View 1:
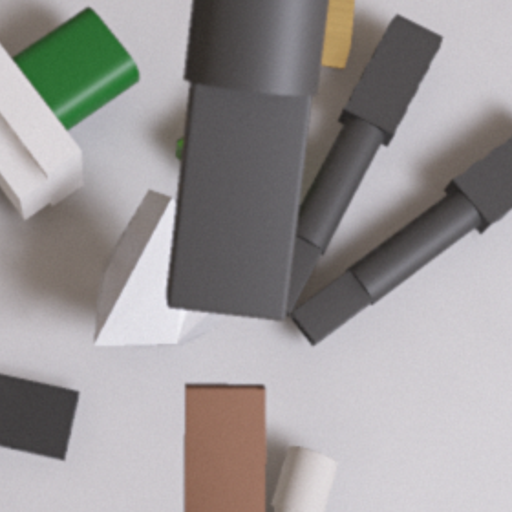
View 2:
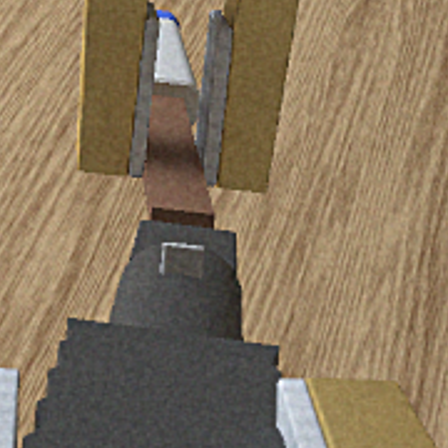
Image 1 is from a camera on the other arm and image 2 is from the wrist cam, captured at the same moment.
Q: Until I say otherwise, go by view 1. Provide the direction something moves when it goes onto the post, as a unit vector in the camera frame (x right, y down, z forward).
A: [-0.01, 1.00, -0.02]
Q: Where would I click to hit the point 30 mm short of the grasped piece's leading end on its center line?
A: (257, 24)
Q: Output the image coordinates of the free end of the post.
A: (225, 386)
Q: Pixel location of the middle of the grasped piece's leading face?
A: (223, 307)
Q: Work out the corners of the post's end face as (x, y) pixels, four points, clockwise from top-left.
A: (184, 383), (264, 384), (266, 389), (185, 388)
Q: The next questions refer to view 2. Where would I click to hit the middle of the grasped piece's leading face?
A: (185, 251)
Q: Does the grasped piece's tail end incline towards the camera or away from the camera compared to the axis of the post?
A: towards
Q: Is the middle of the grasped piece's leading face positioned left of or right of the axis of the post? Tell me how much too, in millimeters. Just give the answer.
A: left, 0.4 mm
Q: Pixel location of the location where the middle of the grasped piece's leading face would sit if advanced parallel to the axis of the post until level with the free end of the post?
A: (181, 232)
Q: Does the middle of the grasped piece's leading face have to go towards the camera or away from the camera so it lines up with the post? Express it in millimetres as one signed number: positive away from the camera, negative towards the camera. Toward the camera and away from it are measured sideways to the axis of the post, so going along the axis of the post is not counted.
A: -1.5
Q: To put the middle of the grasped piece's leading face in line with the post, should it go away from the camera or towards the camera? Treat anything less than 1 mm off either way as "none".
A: towards
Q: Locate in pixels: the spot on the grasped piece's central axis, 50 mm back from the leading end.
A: (172, 352)
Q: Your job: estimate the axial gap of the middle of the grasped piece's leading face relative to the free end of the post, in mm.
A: 7.9 mm
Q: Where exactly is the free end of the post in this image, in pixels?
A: (182, 220)
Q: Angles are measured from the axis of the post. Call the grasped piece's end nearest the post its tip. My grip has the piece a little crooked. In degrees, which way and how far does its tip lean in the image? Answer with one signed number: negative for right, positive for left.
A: -4°
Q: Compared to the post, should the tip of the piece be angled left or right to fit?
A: Left.
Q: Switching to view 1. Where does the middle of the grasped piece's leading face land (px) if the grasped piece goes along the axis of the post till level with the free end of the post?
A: (223, 382)
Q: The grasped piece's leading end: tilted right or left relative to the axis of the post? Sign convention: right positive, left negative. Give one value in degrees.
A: -6
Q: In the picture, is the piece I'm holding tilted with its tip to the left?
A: Yes
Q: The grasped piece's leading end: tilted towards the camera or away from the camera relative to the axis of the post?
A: away
